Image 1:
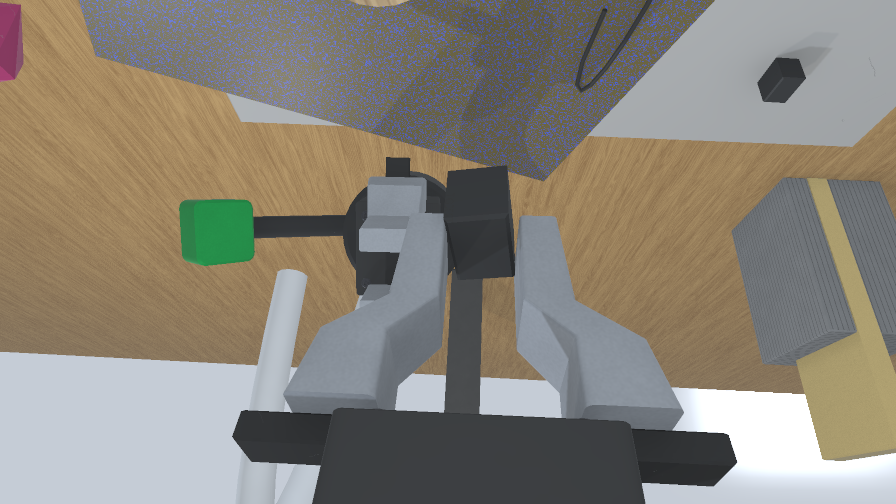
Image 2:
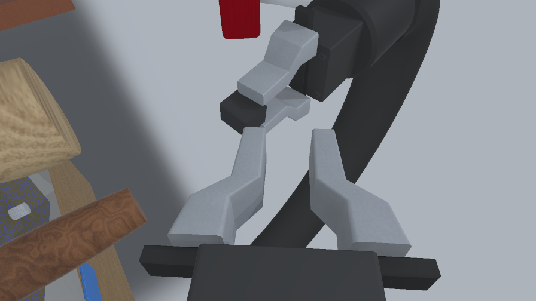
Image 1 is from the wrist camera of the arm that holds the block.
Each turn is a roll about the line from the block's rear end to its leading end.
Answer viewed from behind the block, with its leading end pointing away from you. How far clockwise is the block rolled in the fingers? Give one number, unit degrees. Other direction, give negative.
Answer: -8

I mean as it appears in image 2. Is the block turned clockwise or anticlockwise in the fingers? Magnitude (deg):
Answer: 8 deg clockwise

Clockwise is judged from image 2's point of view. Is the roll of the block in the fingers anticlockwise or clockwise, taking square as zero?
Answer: clockwise

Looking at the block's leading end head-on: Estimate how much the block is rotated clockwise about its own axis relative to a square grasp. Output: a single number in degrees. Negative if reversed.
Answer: 8
